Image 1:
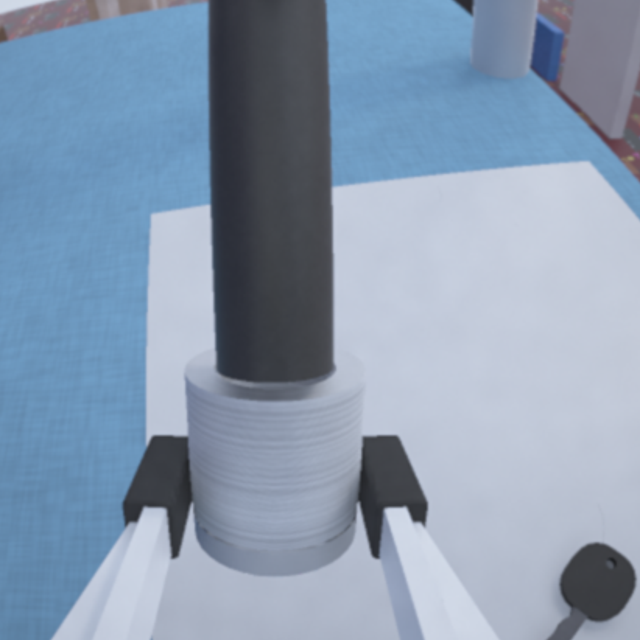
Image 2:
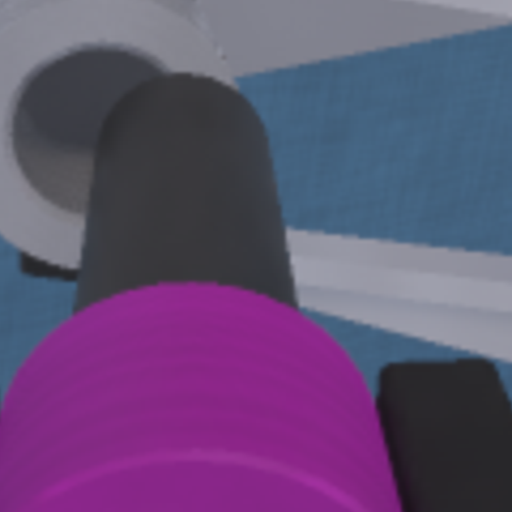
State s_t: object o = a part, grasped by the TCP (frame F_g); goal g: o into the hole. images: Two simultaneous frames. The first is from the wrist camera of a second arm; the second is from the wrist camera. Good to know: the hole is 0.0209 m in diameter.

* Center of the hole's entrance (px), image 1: [275, 366]
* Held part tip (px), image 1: [275, 366]
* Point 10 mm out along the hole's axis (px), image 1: [275, 314]
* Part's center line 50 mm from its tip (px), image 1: [268, 71]
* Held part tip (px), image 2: [183, 156]
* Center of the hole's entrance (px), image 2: [100, 136]
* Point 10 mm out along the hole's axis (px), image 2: [105, 163]
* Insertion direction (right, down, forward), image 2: [-0.08, -0.23, 0.97]
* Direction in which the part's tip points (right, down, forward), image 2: [0.01, -0.24, 0.97]
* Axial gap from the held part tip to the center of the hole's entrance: 3 mm
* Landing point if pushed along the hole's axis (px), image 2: [180, 147]
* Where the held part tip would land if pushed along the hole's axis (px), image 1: [275, 384]

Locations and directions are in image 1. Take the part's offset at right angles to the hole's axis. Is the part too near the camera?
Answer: Yes

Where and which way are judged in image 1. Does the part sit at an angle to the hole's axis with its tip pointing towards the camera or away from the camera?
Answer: Towards

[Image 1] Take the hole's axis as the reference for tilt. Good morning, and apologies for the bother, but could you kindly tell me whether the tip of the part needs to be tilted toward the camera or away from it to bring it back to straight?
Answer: Away

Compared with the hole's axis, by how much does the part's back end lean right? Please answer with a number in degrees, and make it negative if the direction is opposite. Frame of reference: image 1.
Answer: -1.3

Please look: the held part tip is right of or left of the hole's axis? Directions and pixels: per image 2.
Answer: Right

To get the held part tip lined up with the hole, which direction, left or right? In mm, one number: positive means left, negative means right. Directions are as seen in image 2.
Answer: +9
